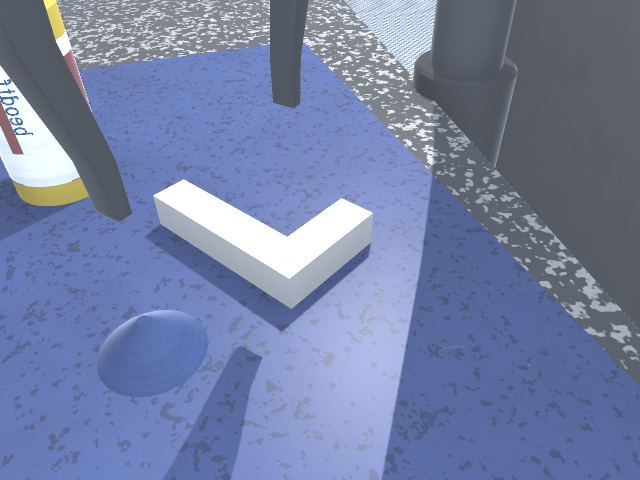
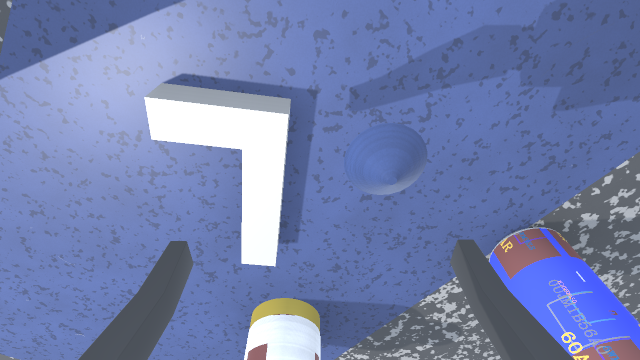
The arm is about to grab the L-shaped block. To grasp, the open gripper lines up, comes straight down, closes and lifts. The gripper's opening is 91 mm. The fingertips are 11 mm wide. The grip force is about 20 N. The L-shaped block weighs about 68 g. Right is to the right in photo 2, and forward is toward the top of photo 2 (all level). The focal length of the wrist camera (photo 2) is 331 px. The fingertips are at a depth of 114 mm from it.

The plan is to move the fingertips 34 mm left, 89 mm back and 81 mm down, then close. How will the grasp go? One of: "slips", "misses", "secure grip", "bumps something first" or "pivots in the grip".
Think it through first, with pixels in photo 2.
Open fingertips: (206, 257) and (336, 256)
Their height above the table: 12 mm
Way in: clear.
The fingers overlap it by 9 mm from their tips.
Width at the pads: 22 mm
Once gripped, the pads press on it head-on.
Weight: about 68 g
Center of mass: (247, 170), 68 mm horizontally from the middle of where it's gripped
The pads can hold that.
Answer: secure grip

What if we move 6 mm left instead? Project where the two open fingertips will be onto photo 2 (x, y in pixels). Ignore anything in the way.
(171, 253) and (435, 251)

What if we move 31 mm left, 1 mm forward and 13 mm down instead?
(117, 226) and (359, 225)

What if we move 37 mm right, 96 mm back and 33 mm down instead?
(307, 326) and (460, 325)
